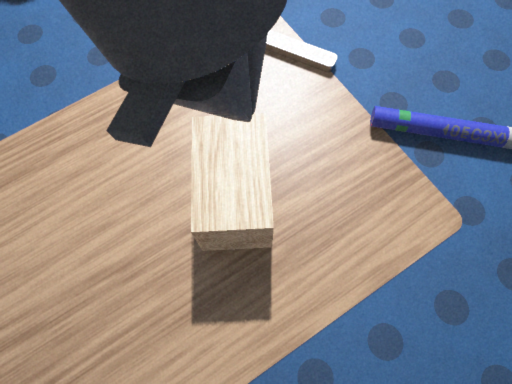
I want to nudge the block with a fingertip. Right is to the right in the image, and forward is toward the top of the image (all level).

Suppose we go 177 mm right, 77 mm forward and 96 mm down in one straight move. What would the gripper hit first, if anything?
Nothing
